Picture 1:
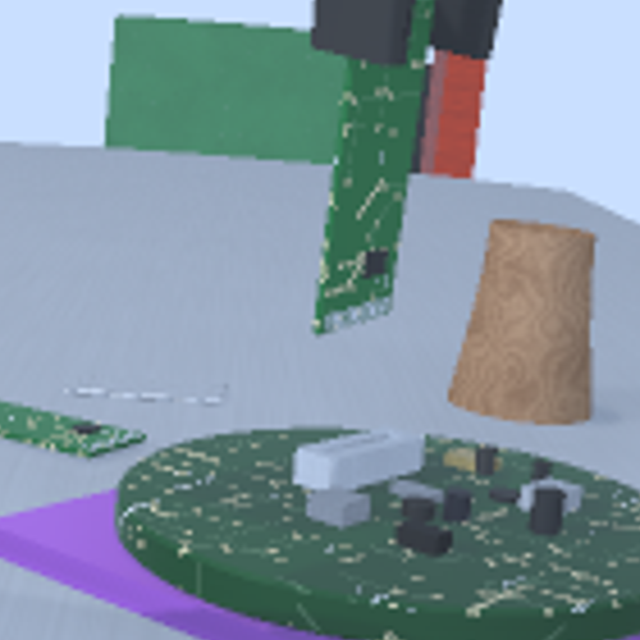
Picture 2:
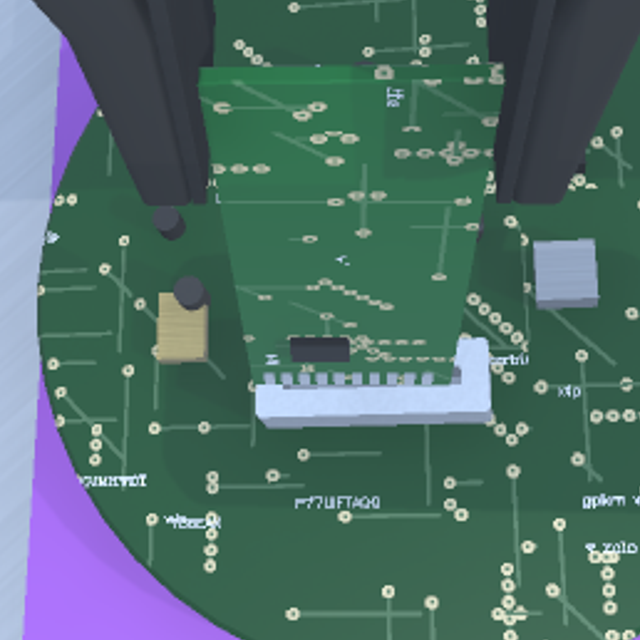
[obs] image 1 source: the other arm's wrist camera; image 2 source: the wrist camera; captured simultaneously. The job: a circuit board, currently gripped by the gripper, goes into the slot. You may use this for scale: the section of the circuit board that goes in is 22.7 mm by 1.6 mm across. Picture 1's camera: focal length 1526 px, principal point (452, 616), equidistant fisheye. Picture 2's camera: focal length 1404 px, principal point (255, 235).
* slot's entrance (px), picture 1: (362, 442)
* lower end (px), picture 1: (351, 323)
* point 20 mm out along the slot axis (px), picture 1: (373, 344)
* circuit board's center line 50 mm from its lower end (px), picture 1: (385, 77)
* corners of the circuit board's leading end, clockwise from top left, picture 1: (312, 333), (382, 312), (389, 314), (318, 336)
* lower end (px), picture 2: (351, 378)
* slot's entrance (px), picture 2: (371, 377)
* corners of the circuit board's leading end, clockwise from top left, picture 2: (253, 372), (449, 372), (450, 385), (253, 385)
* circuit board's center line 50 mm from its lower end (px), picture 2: (350, 173)
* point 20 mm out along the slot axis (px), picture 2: (353, 338)
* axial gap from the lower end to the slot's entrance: 23 mm
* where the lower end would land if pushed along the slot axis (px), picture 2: (371, 420)
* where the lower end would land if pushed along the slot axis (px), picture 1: (340, 436)
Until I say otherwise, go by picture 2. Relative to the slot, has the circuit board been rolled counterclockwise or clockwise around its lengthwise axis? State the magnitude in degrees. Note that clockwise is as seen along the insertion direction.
0 deg
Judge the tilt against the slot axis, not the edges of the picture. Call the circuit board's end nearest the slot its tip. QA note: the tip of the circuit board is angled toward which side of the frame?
Left
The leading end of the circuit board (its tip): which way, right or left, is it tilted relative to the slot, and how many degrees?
Left, 7°
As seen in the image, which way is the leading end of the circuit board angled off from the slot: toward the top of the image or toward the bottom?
bottom
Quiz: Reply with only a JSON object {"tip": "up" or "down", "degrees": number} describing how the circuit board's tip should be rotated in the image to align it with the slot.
{"tip": "up", "degrees": 7}
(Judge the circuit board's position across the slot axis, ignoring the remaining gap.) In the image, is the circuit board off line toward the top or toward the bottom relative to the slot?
Toward the bottom
